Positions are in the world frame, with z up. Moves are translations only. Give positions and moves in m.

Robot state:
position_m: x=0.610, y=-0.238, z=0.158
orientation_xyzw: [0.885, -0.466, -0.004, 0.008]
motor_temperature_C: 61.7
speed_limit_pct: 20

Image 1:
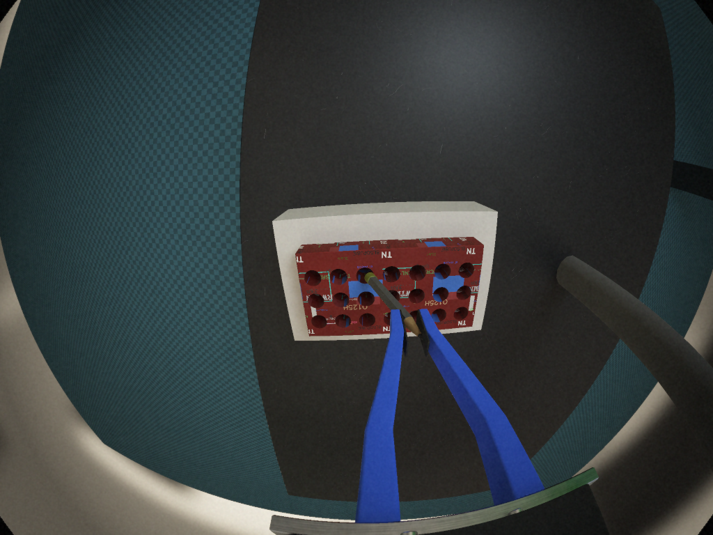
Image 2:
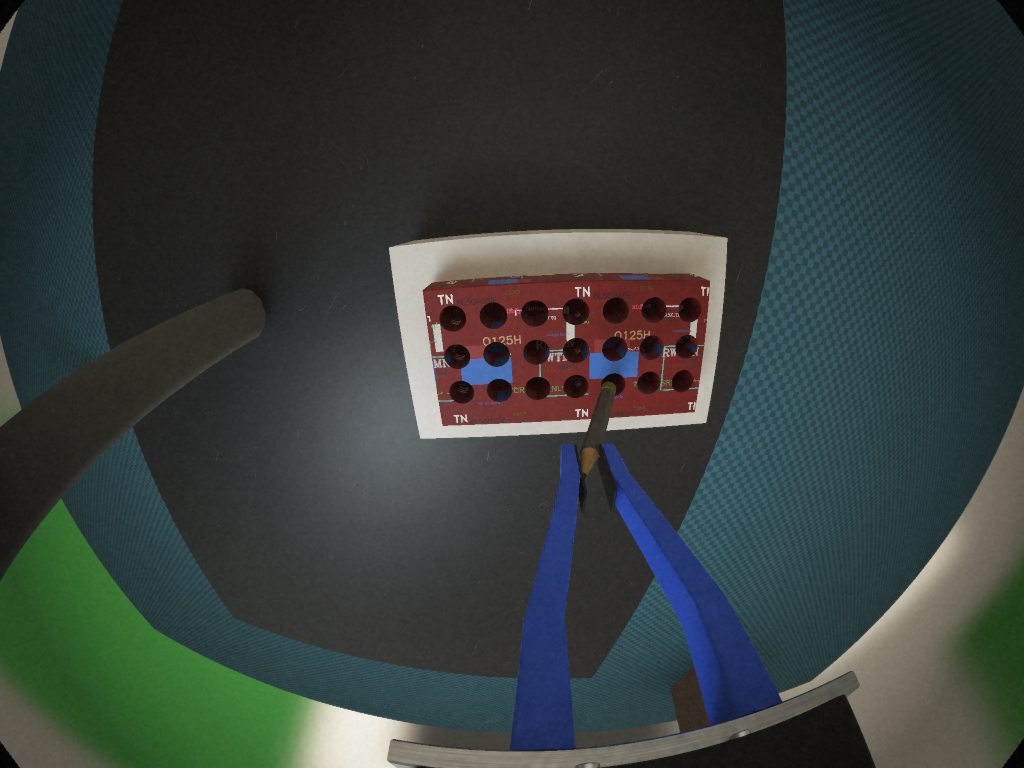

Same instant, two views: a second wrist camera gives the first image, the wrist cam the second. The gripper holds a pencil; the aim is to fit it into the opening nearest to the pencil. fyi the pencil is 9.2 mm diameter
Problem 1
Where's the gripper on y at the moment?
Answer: -0.238
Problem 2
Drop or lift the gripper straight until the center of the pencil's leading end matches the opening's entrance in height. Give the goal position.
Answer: x=0.610, y=-0.238, z=0.155
